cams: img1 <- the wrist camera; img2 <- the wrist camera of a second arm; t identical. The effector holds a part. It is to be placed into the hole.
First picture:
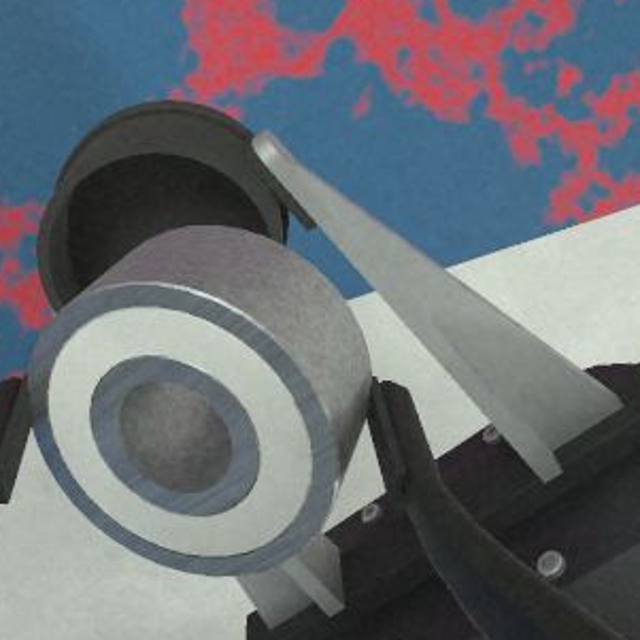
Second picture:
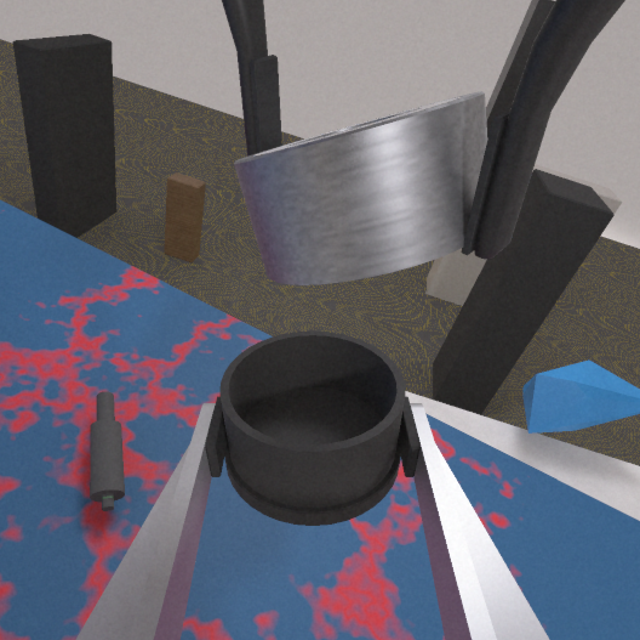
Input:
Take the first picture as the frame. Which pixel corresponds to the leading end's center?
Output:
[226, 362]
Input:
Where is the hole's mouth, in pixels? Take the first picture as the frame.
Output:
[160, 262]
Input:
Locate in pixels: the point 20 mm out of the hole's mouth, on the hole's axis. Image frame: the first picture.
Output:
[146, 315]
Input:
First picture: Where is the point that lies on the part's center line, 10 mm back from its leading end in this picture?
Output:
[197, 402]
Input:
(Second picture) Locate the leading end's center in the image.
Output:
[373, 243]
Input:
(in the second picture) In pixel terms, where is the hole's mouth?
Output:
[312, 382]
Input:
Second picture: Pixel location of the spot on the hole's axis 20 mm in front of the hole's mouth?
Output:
[312, 307]
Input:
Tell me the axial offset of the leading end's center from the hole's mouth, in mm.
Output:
36.4
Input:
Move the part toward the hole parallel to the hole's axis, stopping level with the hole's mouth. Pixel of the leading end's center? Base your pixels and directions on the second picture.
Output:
[359, 402]
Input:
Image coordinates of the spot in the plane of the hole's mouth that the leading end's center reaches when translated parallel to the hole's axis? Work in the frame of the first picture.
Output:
[231, 253]
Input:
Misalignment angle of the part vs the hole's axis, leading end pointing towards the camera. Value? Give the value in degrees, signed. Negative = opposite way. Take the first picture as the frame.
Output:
3
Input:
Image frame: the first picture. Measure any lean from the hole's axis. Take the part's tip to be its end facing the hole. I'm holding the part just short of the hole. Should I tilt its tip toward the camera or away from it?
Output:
Away from the camera.
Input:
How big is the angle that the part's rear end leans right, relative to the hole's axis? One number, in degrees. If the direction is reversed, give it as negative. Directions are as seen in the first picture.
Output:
-18
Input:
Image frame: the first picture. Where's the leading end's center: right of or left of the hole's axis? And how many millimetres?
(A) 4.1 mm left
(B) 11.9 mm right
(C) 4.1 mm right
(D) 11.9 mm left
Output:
B
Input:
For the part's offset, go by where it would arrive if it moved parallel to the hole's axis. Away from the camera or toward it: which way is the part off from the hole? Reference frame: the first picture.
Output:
toward
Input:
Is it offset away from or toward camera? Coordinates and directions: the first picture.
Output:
Toward
